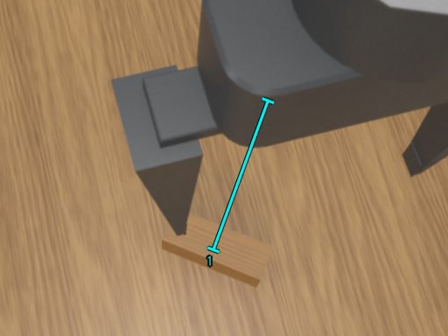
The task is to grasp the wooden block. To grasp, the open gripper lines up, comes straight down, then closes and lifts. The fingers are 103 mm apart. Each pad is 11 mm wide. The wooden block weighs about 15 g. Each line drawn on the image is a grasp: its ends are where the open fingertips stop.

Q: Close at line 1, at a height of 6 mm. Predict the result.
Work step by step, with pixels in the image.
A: Open fingertips: [213, 249] and [268, 100]
Way in: a finger hits the wooden block at [223, 247].
Answer: A finger hits the wooden block on the way in.
